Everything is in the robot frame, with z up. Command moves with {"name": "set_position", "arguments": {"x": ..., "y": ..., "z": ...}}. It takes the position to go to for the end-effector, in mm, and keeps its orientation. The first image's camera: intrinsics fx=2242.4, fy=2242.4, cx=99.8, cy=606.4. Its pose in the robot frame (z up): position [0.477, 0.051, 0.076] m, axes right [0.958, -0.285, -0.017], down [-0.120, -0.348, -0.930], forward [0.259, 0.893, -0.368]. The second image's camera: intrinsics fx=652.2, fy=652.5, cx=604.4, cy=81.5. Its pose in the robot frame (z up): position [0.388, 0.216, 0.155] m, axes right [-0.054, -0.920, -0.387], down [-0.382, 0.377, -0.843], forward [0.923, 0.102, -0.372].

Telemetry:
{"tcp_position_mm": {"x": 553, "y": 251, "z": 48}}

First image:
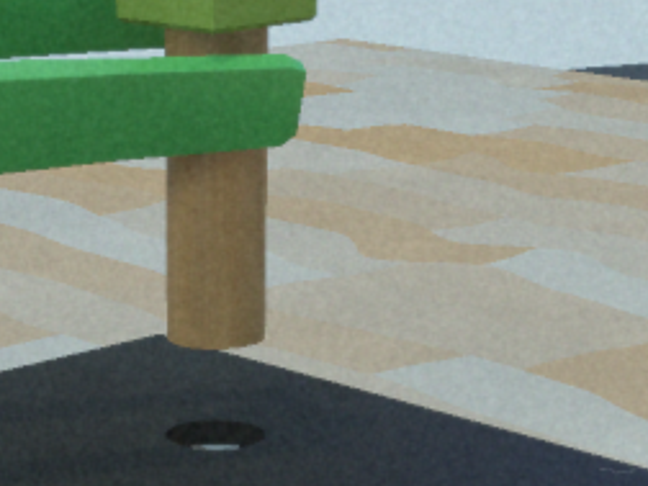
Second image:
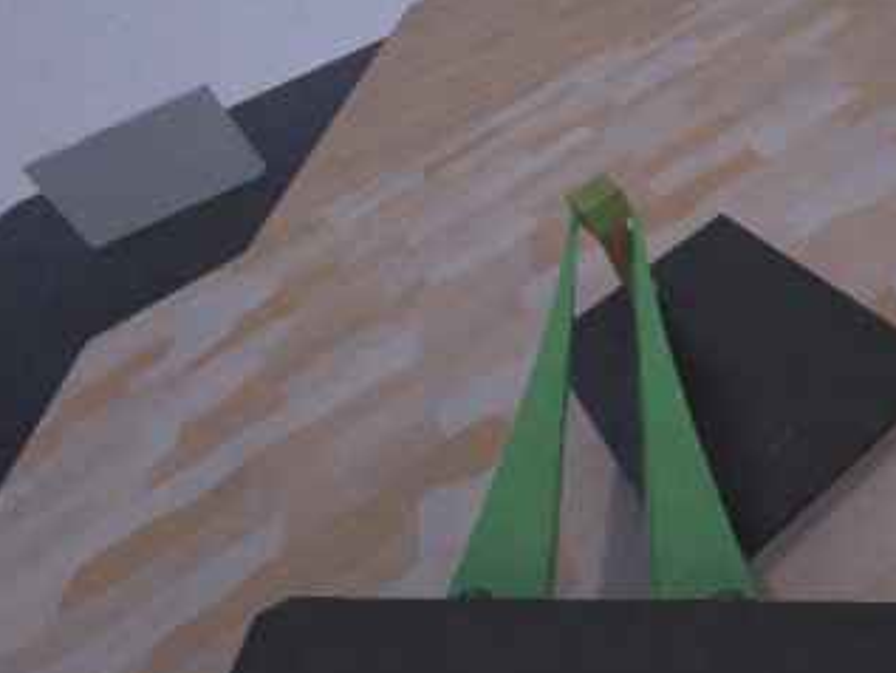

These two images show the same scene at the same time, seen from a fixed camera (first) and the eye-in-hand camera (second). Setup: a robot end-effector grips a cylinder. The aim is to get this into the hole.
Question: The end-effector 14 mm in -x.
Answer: {"name": "set_position", "arguments": {"x": 539, "y": 251, "z": 48}}

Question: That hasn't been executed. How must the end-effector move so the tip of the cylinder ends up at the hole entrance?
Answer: {"name": "set_position", "arguments": {"x": 553, "y": 251, "z": 38}}
